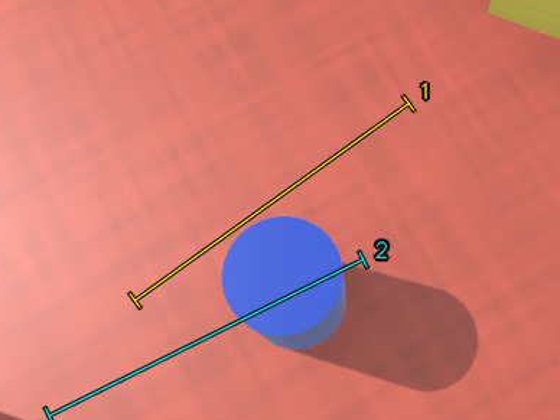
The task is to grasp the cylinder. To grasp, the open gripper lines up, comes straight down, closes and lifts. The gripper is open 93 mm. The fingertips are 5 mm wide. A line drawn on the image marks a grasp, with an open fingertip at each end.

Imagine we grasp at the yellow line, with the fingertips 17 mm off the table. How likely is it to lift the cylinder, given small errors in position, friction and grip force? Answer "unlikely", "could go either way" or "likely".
unlikely
